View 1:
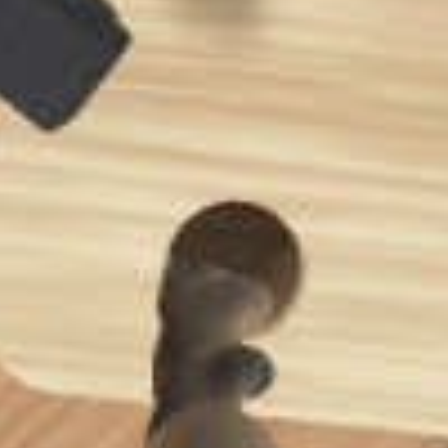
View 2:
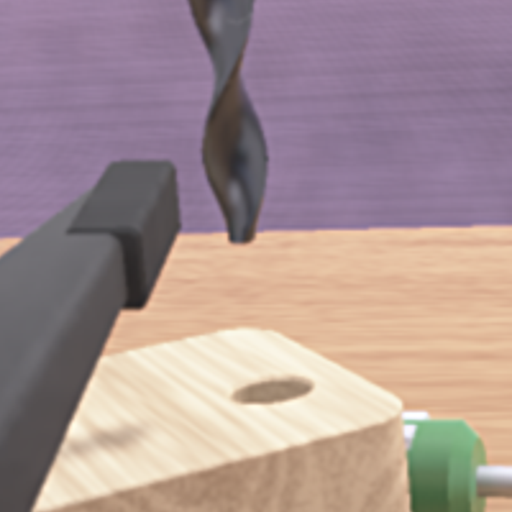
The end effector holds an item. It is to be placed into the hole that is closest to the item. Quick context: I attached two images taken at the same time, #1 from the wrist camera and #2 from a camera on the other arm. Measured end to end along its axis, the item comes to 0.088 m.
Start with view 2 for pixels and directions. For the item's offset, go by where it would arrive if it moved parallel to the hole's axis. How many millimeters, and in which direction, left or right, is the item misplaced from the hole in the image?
1.8 mm, left
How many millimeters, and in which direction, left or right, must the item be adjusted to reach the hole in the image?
1.8 mm, right
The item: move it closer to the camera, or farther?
Farther
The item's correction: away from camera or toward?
Away from the camera.
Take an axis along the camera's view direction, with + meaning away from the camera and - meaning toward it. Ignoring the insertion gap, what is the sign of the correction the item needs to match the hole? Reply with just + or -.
+
